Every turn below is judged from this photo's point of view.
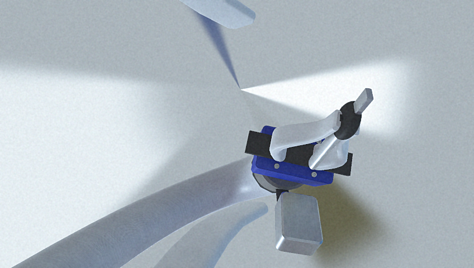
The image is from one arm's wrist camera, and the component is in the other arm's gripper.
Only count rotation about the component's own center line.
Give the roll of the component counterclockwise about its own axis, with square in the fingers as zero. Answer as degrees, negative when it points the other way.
5
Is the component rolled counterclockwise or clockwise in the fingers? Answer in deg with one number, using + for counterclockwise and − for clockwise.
5
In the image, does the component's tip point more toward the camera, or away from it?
Toward
